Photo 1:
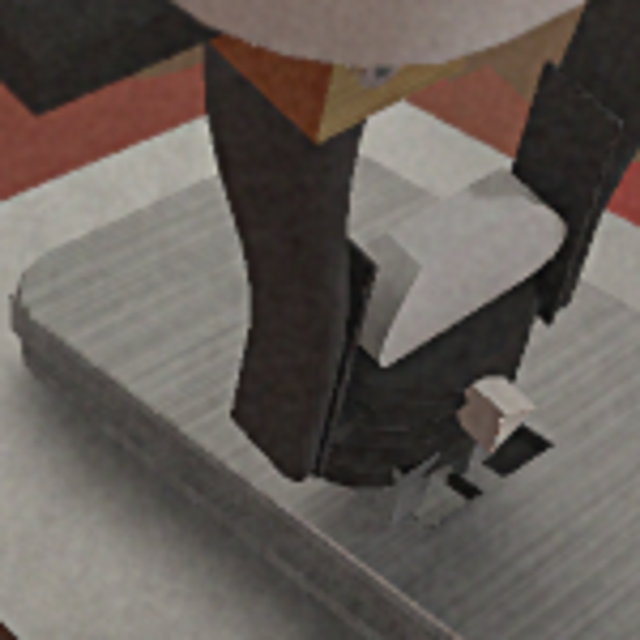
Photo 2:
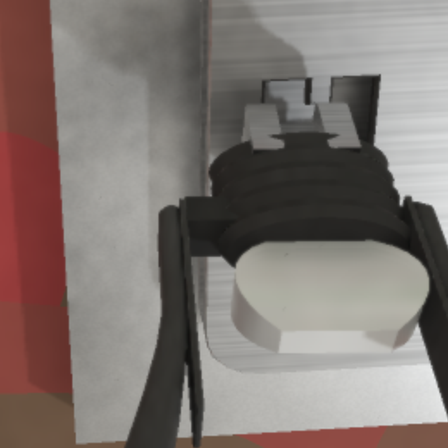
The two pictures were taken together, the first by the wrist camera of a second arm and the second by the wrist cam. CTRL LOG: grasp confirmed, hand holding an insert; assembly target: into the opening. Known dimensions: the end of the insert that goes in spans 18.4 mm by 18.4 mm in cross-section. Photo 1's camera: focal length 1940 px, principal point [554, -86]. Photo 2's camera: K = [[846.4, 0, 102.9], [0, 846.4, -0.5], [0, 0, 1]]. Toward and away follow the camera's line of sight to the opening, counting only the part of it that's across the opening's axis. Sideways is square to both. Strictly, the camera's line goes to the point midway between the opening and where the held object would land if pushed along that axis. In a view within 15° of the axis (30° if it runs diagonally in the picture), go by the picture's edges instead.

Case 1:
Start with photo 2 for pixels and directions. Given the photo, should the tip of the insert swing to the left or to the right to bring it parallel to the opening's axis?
left
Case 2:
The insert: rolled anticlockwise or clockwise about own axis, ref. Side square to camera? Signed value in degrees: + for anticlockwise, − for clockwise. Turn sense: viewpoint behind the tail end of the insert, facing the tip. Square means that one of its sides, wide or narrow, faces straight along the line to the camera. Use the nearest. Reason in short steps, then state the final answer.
Across its tip, its midline runs from [243, 137] to [336, 135]
Square to the camera, that would run from [244, 145] to [336, 127]
So it's rolled about 15° clockwise
Answer: -15
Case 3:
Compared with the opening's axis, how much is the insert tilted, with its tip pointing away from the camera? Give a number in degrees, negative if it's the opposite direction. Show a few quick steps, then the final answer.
If it were straight, the insert would be seen about 34° from end-on
It's seen about 48° from end-on
Its tail end leans 48 - 34 = 14° further from the camera, so its tip points nearer to the camera
Answer: -14
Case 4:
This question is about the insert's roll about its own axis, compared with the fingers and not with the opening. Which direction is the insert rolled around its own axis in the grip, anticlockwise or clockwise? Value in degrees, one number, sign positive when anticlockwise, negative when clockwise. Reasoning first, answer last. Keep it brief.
Across its tip, its midline runs from [243, 137] to [336, 135]
Square in the fingers, that would run from [243, 137] to [336, 135]
So it's rolled about 0°
Answer: 0
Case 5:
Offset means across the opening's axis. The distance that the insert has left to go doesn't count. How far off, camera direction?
3.3 mm too close to the camera.
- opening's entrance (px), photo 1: [431, 442]
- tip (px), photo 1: [393, 442]
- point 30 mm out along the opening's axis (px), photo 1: [440, 244]
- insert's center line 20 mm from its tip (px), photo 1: [423, 340]
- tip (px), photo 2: [290, 136]
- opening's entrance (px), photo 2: [318, 129]
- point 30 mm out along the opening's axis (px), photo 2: [370, 225]
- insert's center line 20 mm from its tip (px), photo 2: [310, 223]
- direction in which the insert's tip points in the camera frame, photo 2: [0.00, -0.61, 0.79]
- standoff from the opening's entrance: 3.0 mm
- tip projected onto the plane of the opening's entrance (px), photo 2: [286, 128]
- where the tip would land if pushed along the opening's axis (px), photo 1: [392, 462]
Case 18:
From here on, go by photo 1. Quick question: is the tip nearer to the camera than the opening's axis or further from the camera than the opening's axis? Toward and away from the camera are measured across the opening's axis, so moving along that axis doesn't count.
nearer
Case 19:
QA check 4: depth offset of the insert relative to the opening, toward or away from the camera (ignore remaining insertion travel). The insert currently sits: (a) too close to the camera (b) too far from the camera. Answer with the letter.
a
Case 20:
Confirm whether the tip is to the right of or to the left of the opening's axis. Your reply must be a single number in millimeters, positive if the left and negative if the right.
4.8
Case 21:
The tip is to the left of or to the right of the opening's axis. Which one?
left
